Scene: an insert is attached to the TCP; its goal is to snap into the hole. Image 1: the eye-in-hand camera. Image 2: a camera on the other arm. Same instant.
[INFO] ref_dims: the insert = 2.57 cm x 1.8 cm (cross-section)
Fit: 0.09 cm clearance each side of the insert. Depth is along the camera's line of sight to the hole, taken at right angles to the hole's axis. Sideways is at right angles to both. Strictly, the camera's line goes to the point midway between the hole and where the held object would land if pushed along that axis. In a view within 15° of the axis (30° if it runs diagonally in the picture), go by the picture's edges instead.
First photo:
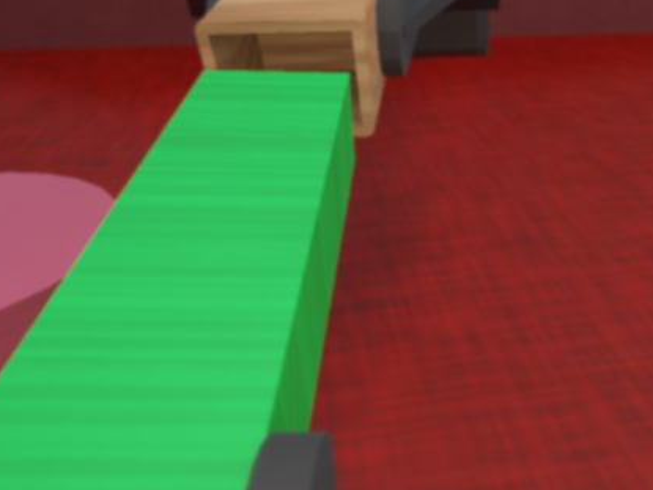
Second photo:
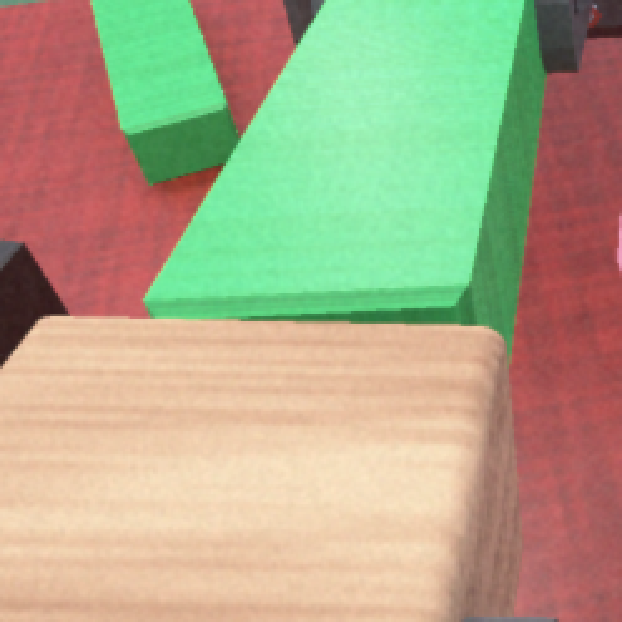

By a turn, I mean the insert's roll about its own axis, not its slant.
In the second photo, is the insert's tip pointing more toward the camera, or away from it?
toward
